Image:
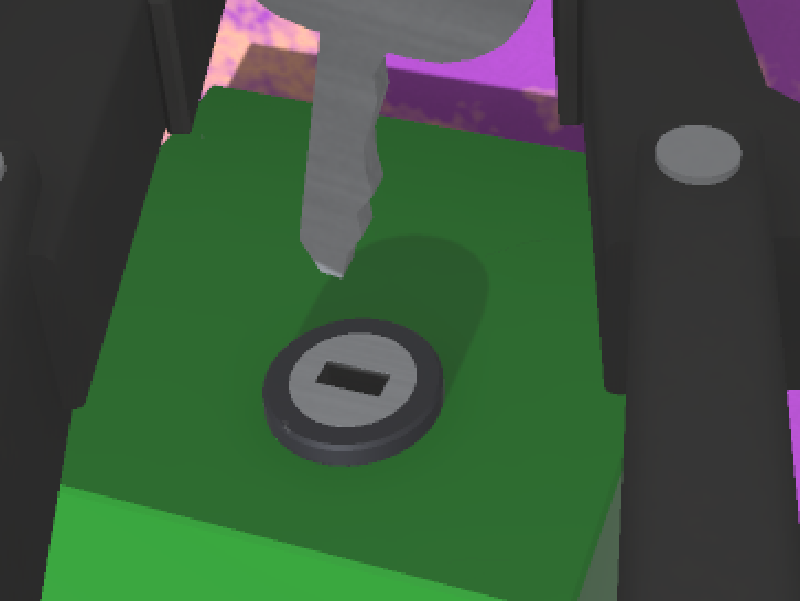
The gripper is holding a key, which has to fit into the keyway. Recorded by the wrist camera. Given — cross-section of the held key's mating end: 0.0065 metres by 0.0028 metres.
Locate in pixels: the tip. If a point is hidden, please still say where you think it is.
(337, 264)
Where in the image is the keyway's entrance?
(353, 378)
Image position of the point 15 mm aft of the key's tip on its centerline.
(352, 134)
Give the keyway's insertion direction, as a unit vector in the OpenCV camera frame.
[0.00, 0.84, 0.54]
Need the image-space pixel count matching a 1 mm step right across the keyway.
10.3
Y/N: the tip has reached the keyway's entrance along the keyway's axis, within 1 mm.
No
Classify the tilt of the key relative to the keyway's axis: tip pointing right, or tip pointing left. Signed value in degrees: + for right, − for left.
-9.0
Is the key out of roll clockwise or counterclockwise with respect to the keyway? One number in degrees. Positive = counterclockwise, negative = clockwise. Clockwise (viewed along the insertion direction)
2.6
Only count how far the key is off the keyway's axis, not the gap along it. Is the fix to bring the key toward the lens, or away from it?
Away from the lens, 6.3 mm.
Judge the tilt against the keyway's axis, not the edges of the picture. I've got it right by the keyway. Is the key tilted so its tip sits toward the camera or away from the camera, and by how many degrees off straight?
Tip away from the camera, 4.3°
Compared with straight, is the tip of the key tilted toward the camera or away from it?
The tip is tilted 4.3° away from the camera.
